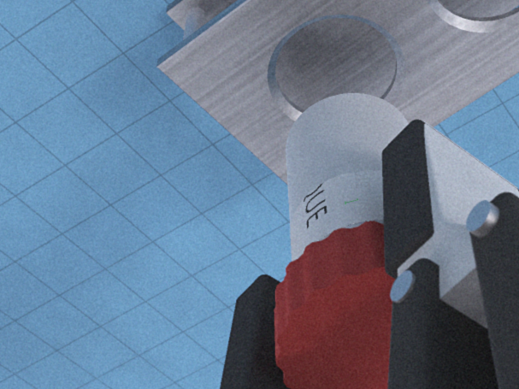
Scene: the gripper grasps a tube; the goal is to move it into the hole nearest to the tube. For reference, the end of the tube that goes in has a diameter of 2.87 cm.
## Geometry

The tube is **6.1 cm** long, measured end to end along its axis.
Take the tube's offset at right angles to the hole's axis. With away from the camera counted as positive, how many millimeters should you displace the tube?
-4 mm
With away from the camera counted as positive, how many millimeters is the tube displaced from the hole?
4 mm
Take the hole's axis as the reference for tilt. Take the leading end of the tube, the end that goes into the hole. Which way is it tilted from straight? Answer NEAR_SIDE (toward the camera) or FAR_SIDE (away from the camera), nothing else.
FAR_SIDE
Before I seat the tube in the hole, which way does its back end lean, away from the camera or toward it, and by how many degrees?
Toward the camera, by 4 degrees.
